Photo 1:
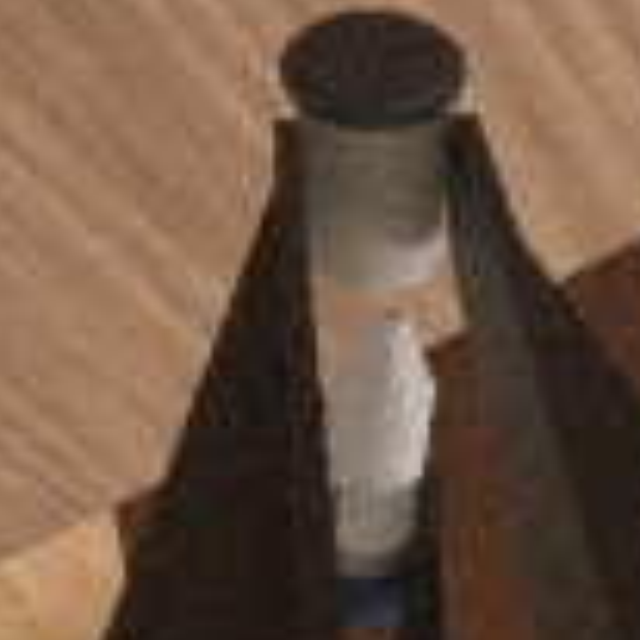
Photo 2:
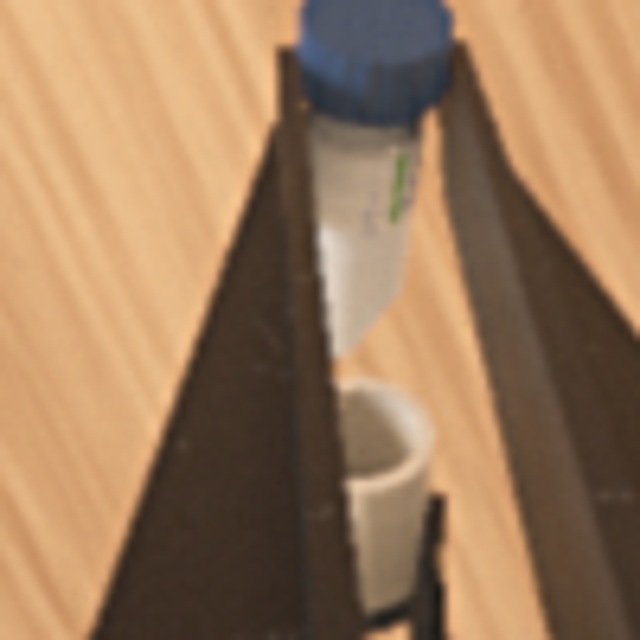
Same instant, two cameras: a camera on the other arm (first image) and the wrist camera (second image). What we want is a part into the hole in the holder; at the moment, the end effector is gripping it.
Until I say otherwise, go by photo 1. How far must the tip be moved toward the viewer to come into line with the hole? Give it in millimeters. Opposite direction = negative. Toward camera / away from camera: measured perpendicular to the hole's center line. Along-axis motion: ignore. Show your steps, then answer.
Photo 1: tip at (392, 315), hole at (369, 245)
Photo 2: tip at (338, 346), hole at (361, 432)
Let g be the gap along the axis, d the offset away from photo 1's camera, and s the offset to the right in photo 1
s ≈ 2.7 mm
In photo 1 it looks 7.9 mm out along the axis: 0.78 g - 0.63 d + 0.01 s = 7.9
In photo 2 it looks 9.2 mm out along the axis: 0.66 g + 0.75 d + 0.04 s = 9.2
Solving: g = 11.6 mm, d = 1.9 mm
Answer: 1.9

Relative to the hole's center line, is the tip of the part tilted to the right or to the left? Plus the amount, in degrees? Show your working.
Tip at (392, 315)
30 mm back along its center line: (367, 499)
If it were straight, that would be at (386, 502)
The difference has a component of 19.4 px to the left
At about 8.14 px/mm, that's 19.4 / 8.14 = 2.4 mm
Its rear end leans asin(2.4 / 30) = 5° that way, so its tip points to the right
Answer: 5° right

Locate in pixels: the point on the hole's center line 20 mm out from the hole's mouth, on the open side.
(366, 381)

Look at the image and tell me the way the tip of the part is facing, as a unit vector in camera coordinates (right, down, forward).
[0.12, -0.81, -0.58]

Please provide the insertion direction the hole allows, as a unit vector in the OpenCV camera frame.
[0.04, -0.82, -0.57]

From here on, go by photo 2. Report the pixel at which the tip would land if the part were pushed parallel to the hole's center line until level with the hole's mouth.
(338, 418)

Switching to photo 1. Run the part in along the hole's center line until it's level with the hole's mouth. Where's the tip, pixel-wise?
(394, 234)

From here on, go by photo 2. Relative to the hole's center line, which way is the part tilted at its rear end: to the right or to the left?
right

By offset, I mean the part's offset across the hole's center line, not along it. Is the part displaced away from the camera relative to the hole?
Yes
